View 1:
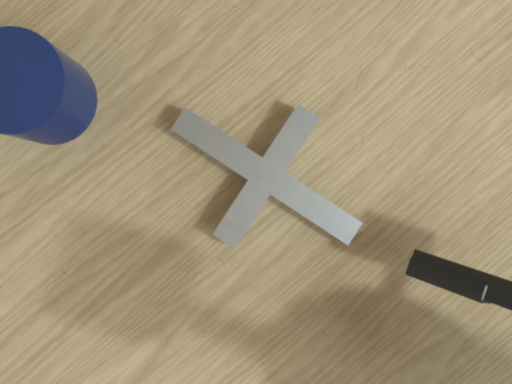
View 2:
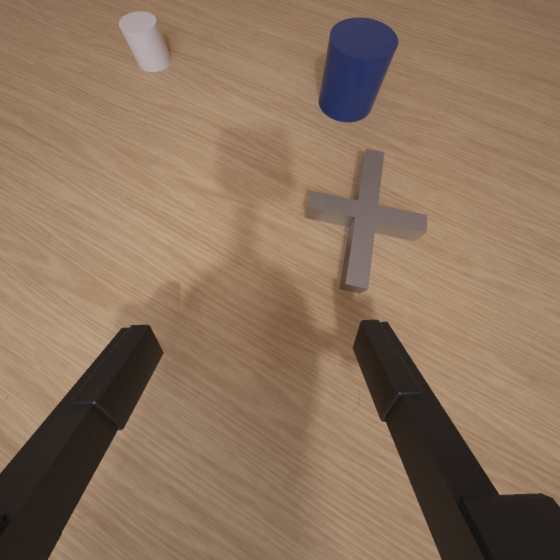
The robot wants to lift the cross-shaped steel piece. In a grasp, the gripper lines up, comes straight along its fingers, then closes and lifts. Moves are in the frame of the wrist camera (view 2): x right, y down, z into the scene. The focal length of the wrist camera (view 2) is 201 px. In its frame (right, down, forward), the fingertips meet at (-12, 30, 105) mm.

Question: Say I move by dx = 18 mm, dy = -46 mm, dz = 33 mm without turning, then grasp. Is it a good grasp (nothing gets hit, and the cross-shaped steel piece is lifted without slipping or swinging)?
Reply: No

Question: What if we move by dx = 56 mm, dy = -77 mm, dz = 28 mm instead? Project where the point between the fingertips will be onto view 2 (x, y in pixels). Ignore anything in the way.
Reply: (346, 208)
